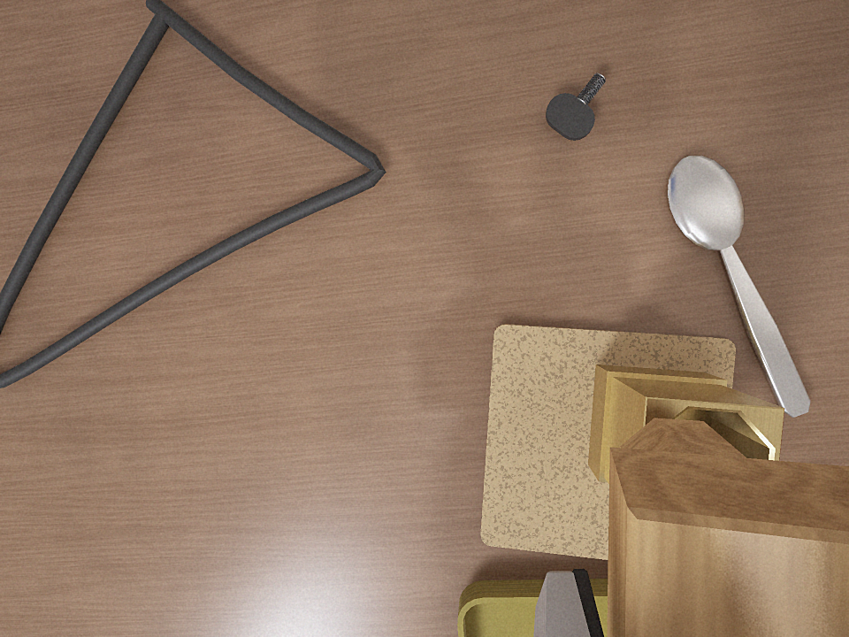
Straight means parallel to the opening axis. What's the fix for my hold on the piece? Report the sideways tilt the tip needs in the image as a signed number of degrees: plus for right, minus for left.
-9.7°
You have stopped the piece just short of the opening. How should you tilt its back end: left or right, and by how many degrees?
Right, 9.7°
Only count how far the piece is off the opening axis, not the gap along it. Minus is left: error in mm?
-14.0 mm
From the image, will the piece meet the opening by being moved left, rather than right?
No
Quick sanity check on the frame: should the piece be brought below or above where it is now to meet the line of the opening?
Below
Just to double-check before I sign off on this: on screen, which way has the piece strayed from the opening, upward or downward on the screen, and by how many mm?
Upward, 2.2 mm
